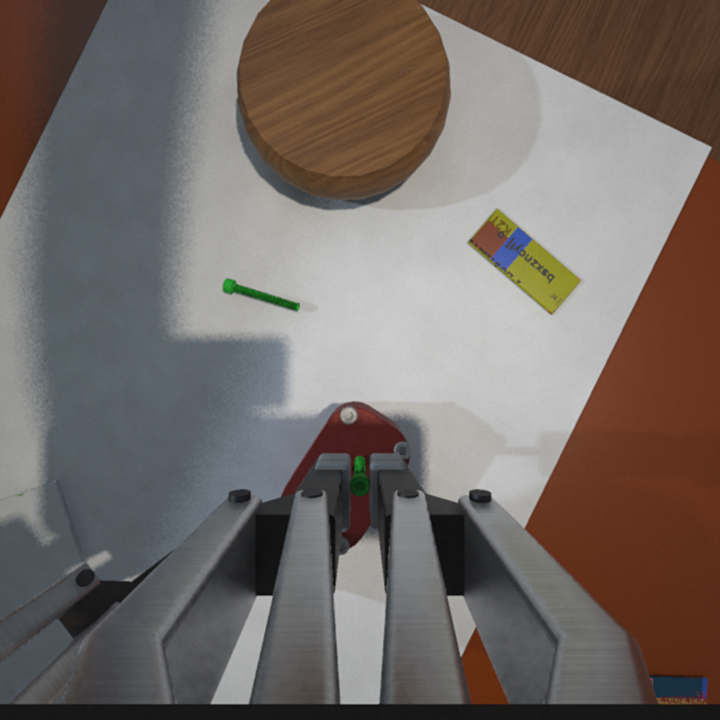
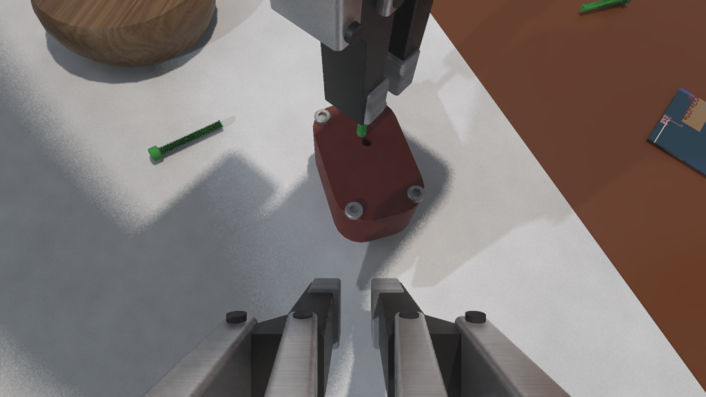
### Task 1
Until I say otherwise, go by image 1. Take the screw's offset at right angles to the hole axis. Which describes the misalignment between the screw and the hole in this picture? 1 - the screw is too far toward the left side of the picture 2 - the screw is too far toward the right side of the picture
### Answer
2
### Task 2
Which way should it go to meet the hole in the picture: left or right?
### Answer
Left
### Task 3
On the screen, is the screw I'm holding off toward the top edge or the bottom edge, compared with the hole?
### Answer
top
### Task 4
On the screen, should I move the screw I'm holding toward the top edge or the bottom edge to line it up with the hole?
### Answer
bottom
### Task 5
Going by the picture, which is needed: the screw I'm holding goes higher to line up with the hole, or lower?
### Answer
lower
